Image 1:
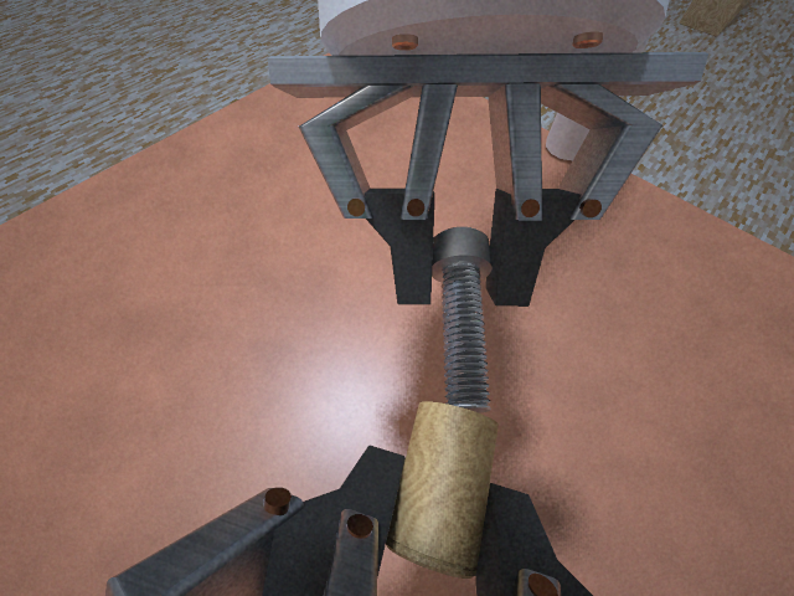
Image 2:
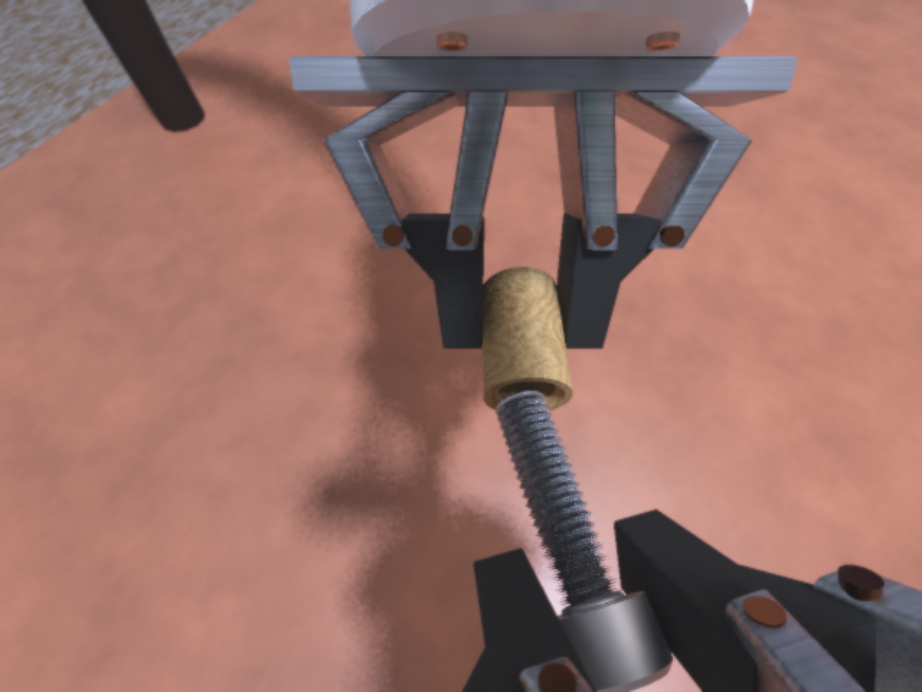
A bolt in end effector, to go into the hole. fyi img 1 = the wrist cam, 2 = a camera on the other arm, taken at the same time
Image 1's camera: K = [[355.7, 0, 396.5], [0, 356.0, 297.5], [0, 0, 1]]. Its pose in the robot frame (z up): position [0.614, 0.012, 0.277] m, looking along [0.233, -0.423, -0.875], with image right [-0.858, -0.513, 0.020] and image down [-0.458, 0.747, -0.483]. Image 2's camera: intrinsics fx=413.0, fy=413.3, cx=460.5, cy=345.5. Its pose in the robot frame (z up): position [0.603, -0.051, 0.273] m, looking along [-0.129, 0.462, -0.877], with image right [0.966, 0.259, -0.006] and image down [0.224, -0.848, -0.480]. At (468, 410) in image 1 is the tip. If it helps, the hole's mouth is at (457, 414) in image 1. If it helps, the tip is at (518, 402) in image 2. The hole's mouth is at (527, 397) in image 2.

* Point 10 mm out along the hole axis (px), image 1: (465, 377)
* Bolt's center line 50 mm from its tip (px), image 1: (459, 246)
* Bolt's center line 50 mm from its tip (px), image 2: (616, 669)
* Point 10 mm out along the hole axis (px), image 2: (531, 439)
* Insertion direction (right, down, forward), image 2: [0.00, -0.85, 0.52]
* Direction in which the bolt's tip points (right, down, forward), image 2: [-0.25, -0.81, 0.53]
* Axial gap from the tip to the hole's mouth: 1.6 mm
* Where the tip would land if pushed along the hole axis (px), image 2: (518, 396)
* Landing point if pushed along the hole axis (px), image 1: (466, 416)
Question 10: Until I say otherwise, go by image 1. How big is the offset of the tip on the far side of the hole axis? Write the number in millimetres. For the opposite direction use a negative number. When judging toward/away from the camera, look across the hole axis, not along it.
-0.6
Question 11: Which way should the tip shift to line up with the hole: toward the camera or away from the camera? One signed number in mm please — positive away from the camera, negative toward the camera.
+0.6
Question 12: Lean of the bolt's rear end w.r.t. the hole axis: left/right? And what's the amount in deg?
Left, 14.1 degrees
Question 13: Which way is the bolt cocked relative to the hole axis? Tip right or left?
Right
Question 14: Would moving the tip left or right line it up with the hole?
Left
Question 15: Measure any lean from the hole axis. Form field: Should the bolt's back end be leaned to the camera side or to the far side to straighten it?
The back end should be leaned 3.4° to the far side.
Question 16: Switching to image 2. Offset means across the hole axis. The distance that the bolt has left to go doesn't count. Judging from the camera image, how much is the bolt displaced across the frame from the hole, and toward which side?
2.1 mm toward the left
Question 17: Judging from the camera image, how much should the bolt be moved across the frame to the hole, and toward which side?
2.1 mm toward the right
